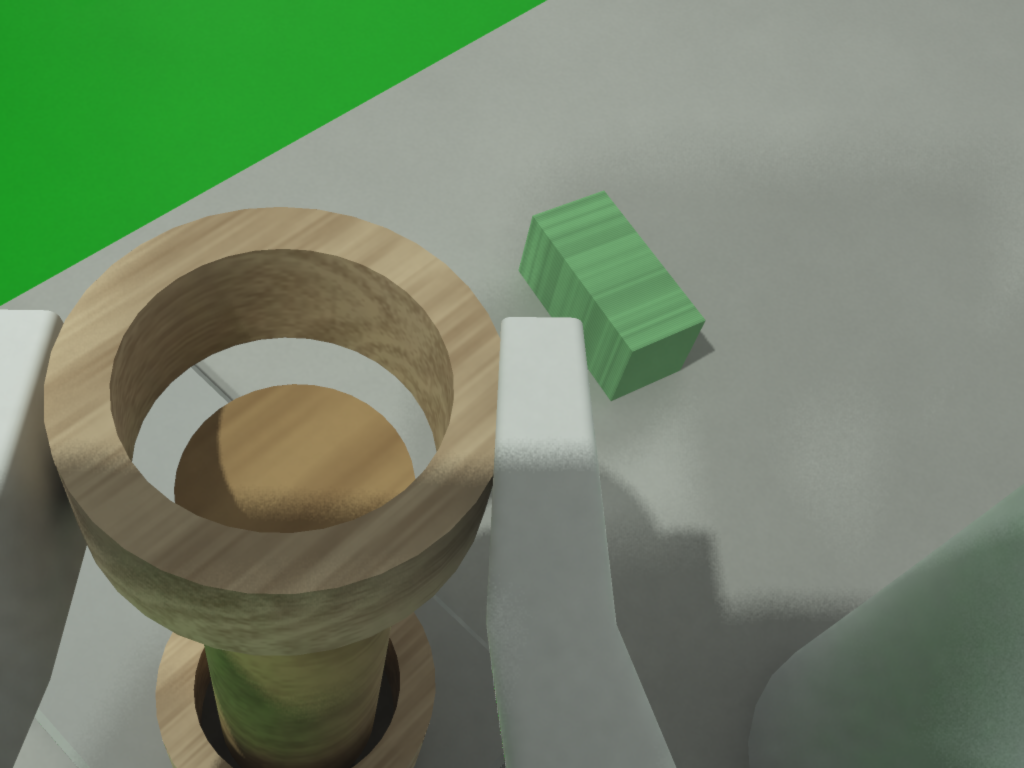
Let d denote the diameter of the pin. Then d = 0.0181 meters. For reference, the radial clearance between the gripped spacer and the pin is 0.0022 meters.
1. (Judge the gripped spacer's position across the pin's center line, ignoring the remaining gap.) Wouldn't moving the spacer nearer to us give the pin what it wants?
Yes
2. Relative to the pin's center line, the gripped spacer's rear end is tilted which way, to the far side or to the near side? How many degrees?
0°
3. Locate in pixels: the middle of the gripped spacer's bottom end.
(288, 460)
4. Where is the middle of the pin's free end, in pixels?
(297, 483)
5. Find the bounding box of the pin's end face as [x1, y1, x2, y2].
[174, 384, 414, 594]
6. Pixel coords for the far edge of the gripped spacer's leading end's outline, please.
(286, 298)
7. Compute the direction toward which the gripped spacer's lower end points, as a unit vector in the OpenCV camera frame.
[-0.16, 0.54, 0.83]
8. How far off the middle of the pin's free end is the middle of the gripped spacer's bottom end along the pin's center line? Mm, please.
1.9 mm
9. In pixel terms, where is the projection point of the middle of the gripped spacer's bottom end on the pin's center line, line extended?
(297, 472)
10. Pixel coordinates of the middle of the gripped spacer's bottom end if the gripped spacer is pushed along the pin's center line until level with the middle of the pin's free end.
(288, 472)
